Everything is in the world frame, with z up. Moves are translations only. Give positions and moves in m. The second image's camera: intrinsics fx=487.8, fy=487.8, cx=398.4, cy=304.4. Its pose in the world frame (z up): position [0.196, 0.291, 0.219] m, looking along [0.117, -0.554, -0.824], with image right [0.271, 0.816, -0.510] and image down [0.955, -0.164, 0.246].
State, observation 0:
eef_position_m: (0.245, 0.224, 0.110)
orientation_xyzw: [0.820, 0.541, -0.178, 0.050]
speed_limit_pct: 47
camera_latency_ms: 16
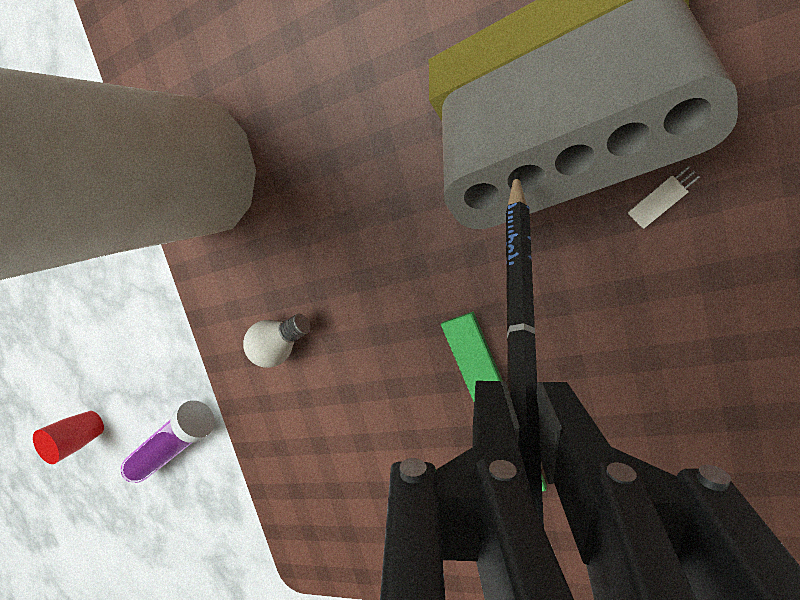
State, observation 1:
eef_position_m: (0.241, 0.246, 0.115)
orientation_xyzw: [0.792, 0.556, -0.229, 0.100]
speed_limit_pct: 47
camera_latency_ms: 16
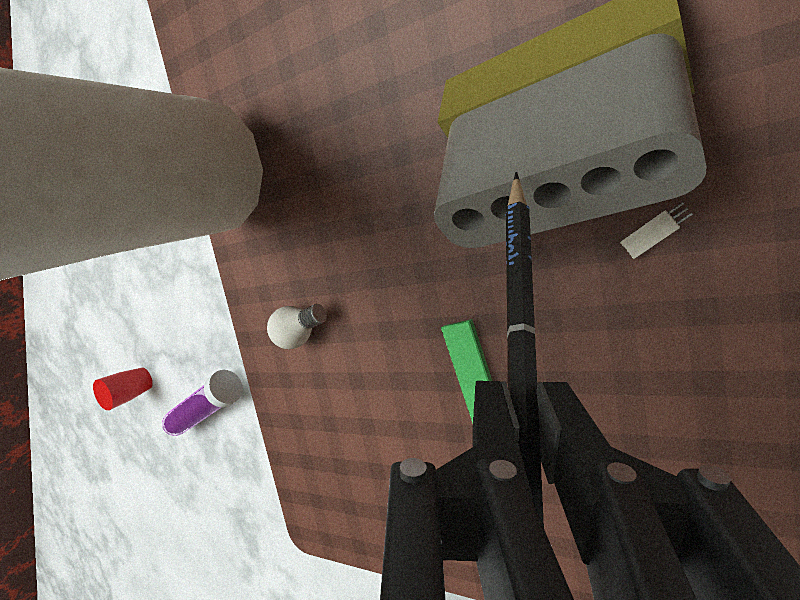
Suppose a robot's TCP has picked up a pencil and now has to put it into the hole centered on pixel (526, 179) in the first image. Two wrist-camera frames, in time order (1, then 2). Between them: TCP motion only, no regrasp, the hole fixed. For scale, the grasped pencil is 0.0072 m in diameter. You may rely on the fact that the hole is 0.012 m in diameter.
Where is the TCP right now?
(0.241, 0.246, 0.115)
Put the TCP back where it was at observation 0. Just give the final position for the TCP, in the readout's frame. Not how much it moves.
(0.245, 0.224, 0.110)
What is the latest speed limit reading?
47%
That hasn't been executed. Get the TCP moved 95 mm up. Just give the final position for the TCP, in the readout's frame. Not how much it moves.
(0.241, 0.246, 0.210)
